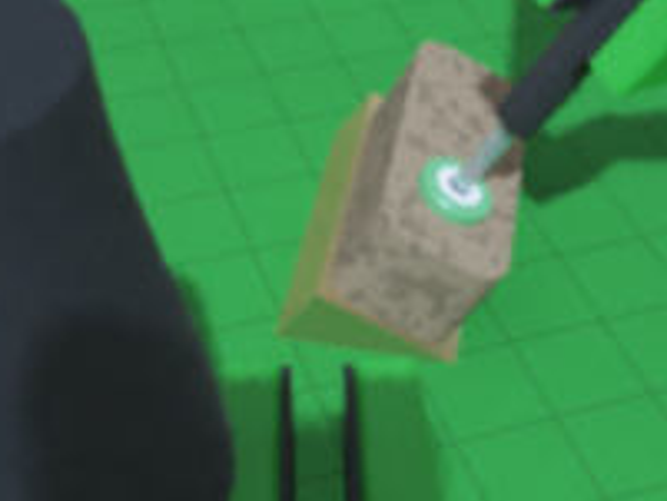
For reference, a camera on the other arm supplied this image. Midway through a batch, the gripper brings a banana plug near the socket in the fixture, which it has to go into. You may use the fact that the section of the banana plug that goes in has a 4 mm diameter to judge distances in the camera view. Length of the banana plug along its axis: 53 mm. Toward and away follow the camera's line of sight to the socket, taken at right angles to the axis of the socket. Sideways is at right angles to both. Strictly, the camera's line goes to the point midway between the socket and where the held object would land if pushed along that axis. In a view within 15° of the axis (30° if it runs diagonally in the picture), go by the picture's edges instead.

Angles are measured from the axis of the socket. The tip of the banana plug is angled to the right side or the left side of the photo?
It is angled to the left side.

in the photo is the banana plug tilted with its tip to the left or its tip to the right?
left

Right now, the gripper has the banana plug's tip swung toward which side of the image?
Left
